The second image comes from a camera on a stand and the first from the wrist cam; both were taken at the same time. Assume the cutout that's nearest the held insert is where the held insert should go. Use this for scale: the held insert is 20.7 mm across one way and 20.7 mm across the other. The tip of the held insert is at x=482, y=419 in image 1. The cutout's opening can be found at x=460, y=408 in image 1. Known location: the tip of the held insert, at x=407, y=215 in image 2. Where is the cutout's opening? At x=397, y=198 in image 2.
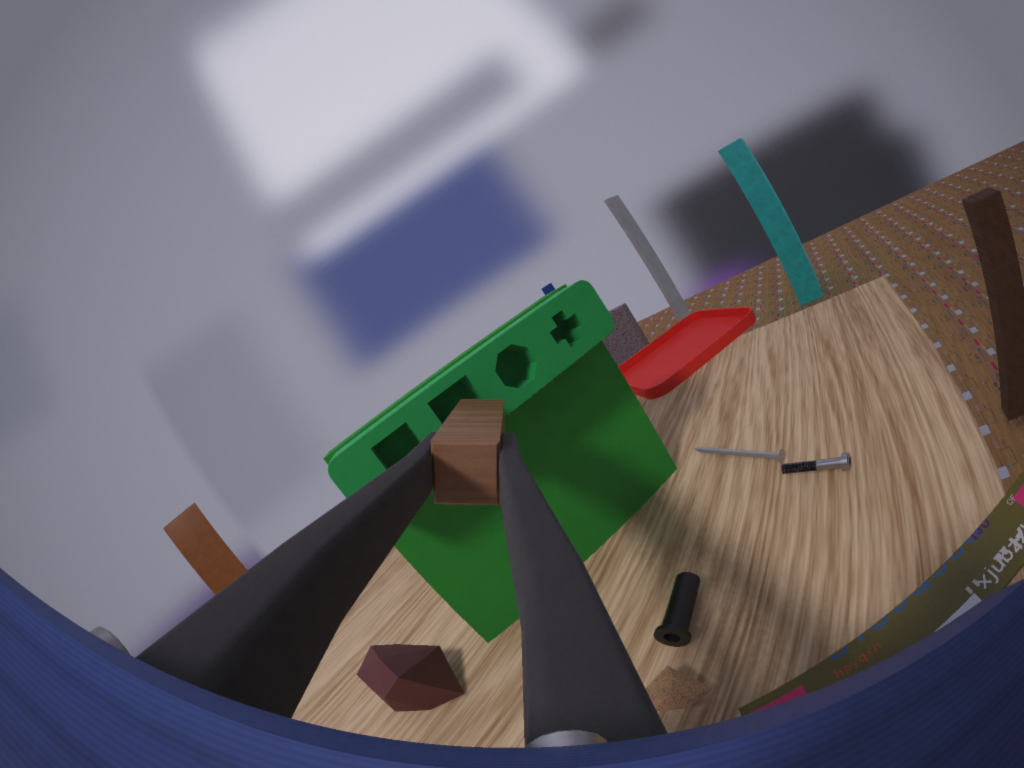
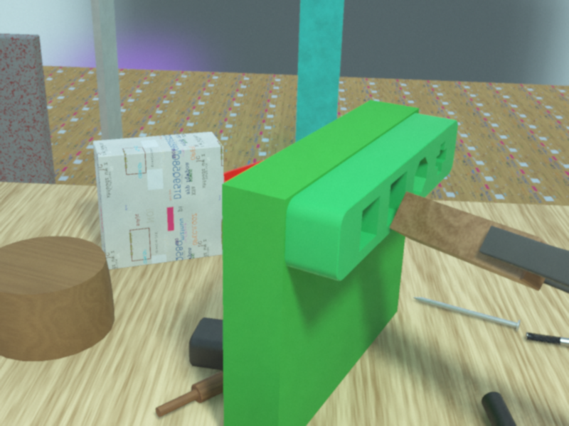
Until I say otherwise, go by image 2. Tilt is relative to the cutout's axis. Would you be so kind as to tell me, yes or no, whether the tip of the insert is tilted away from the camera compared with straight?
Yes

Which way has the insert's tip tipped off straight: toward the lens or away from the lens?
Away from the lens, by 21°.

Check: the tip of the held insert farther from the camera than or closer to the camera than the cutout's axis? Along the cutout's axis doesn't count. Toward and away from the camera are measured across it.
farther

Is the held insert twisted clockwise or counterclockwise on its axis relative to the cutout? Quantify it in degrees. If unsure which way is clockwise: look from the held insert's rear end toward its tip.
35 deg clockwise

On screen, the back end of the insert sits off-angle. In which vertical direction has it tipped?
Down

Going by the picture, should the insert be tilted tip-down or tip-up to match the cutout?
tip-down

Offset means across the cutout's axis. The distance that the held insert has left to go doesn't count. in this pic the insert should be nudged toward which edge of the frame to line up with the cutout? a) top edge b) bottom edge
a

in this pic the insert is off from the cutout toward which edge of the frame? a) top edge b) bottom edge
b
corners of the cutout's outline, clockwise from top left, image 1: x=427, y=403, x=465, y=374, x=492, y=413, x=455, y=442
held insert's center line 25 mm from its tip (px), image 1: x=479, y=432
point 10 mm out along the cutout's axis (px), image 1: x=465, y=408
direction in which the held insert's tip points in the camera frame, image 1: [0.00, -0.13, 0.99]
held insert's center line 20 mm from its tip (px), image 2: x=437, y=226
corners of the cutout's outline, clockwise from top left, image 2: x=390, y=184, x=407, y=170, x=403, y=211, x=386, y=227
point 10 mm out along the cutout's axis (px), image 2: x=415, y=202
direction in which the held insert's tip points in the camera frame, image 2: [-0.64, -0.28, 0.72]
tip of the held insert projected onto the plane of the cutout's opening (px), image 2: x=398, y=213
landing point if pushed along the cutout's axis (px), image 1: x=480, y=419

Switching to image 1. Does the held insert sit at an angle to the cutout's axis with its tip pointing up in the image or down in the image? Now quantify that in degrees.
10 deg up

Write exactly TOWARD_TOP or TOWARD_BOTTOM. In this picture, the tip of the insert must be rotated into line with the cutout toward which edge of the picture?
TOWARD_BOTTOM
